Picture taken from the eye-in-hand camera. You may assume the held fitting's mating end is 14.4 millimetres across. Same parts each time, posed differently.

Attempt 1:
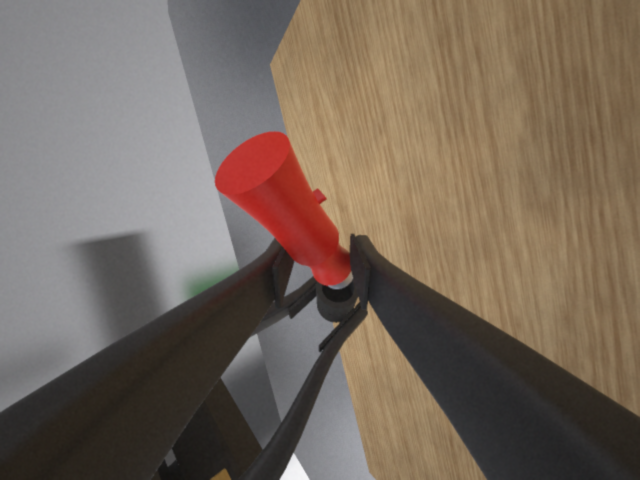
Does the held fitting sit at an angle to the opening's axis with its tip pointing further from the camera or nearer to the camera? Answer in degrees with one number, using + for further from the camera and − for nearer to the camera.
9
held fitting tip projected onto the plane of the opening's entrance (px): [337, 282]
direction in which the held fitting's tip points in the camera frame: [0.35, 0.49, 0.80]
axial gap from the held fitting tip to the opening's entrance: 10 mm

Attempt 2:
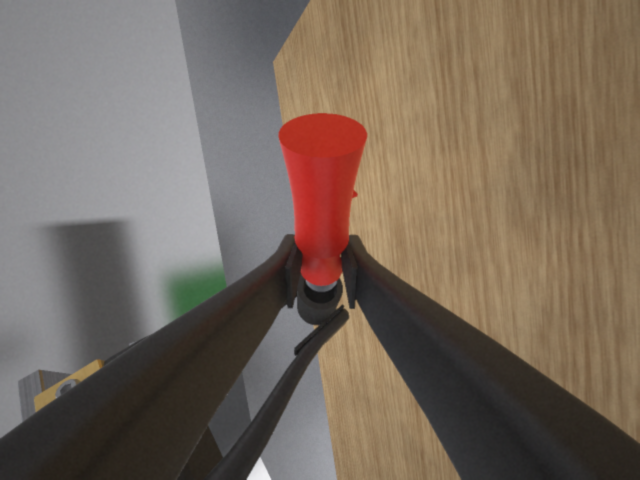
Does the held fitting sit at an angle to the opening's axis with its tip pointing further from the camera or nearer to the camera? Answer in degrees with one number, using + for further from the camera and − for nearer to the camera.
2
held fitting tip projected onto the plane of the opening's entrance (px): [320, 281]
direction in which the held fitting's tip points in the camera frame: [0.00, 0.60, 0.80]
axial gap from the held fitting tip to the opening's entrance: 5 mm

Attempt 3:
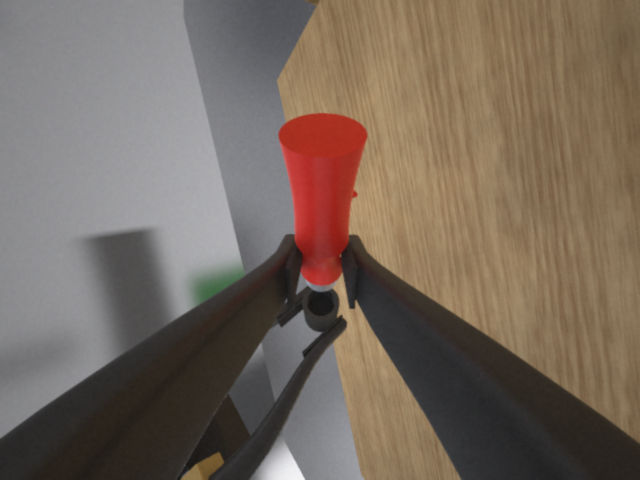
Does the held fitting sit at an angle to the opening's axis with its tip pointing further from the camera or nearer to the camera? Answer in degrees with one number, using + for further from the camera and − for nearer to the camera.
0
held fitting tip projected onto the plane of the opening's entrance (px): [321, 301]
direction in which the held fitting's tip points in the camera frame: [0.00, 0.60, 0.80]
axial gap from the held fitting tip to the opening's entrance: 29 mm

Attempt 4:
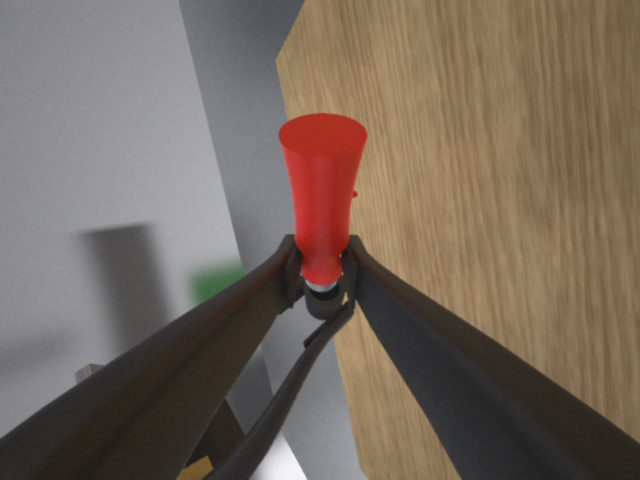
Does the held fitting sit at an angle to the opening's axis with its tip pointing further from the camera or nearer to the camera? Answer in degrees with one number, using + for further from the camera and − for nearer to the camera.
-1
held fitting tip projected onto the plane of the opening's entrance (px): [321, 286]
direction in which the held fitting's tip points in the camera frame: [0.00, 0.60, 0.80]
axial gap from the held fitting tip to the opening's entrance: 10 mm

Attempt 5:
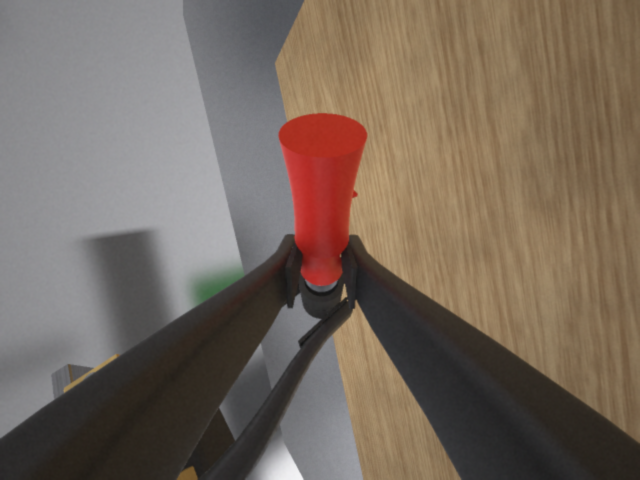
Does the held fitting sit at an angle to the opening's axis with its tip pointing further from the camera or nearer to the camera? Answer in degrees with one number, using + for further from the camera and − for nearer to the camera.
0
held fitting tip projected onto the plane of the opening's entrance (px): [321, 279]
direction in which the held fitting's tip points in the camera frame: [0.00, 0.60, 0.80]
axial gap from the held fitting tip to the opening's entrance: 3 mm
